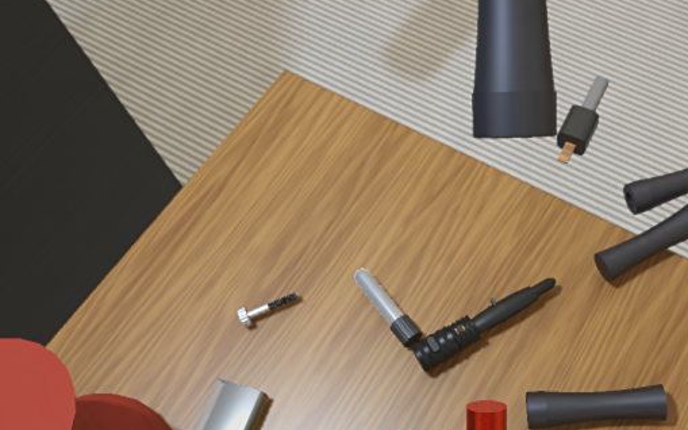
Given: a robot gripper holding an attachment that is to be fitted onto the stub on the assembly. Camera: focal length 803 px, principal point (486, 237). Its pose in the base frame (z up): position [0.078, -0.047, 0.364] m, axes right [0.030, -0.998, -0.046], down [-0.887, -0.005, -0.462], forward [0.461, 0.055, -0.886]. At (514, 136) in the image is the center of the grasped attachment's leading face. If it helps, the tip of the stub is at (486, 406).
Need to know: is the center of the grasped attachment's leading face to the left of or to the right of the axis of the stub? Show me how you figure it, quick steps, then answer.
Leading end at (514, 136), stub at (486, 406)
Gap along the axis ≈ 54.0 mm
Pushed straight on, it lands at (514, 402)
Its miss has a component of 27.5 px right
Scale that way ≈ 4.92 px/mm
Offset = 27.5 / 4.92 = 5.6 mm
So: right

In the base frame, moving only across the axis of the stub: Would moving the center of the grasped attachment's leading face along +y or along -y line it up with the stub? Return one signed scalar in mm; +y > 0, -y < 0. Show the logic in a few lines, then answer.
Move right ≈ -5.6 mm, along [0.02, -1.00, -0.03]
Move to the far side ≈ -2.4 mm, along [0.54, 0.04, -0.84]
y: -5.6 × -1.0 + -2.4 × 0.04 = 5.5 mm
So: 5.5

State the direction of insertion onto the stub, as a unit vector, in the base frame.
[-0.84, 0.00, -0.55]

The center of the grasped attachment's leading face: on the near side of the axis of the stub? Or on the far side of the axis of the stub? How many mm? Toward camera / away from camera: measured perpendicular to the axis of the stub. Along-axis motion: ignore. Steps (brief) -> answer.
Leading end at (514, 136), stub at (486, 406)
Gap along the axis ≈ 54.0 mm
Pushed straight on, it lands at (514, 402)
Its miss has a component of 3.6 px to the far side
Scale that way ≈ 1.49 px/mm
Offset = 3.6 / 1.49 = 2.4 mm
So: far side, 2.4 mm

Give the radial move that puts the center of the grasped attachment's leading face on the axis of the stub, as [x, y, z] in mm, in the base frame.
[-1.4, 5.5, 2.2]

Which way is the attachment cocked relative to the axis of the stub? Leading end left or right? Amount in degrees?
right, 1°

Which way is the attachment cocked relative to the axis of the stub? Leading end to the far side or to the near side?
far side

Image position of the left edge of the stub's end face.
(466, 406)

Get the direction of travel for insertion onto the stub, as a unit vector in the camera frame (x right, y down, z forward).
[0.00, 1.00, 0.10]
